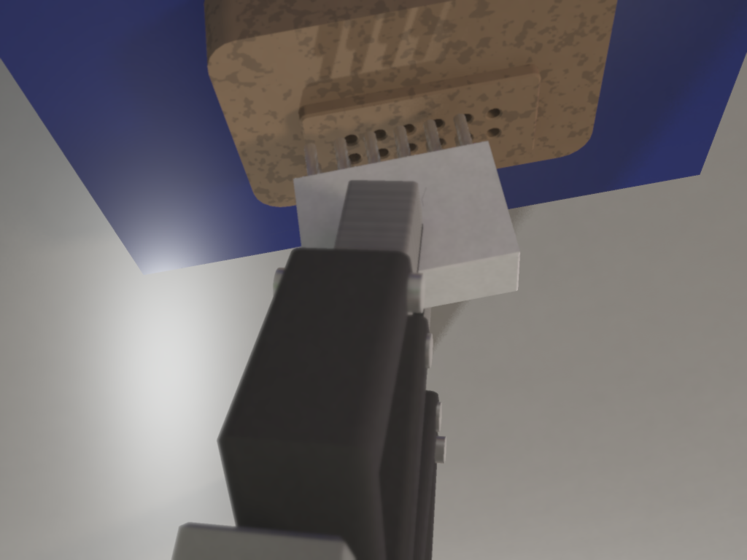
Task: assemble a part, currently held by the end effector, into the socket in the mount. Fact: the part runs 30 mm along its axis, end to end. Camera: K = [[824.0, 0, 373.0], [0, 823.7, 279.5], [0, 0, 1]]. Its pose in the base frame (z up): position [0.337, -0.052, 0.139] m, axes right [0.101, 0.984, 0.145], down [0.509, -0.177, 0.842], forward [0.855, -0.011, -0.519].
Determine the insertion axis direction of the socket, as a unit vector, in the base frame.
[0.00, 0.00, -1.00]
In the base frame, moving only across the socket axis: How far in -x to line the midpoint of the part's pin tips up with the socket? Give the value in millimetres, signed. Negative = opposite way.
-5.2
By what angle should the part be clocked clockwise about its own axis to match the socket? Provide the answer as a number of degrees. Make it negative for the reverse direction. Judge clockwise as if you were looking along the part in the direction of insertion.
1
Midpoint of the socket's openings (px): (423, 137)
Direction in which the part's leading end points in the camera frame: [-0.15, -0.84, 0.52]
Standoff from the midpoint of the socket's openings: 4.2 mm
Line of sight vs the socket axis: 50°
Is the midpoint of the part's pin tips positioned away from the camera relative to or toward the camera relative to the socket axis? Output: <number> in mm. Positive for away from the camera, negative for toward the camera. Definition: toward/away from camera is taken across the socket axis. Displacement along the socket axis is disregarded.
-5.7
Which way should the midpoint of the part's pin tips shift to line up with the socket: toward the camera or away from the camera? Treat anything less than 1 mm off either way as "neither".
Away
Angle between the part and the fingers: 15°
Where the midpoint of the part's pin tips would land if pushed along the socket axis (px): (382, 124)
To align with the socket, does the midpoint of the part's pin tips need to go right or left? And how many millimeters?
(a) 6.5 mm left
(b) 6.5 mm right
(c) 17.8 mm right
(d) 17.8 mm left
b
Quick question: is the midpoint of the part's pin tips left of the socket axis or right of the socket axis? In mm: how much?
Left, 6.5 mm
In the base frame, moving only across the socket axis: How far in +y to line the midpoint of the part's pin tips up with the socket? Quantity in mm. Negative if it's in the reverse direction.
6.9
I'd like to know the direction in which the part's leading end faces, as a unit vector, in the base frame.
[0.00, 0.00, -1.00]
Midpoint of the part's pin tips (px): (386, 142)
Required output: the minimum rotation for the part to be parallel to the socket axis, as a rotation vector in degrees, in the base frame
[0, 0, 0]
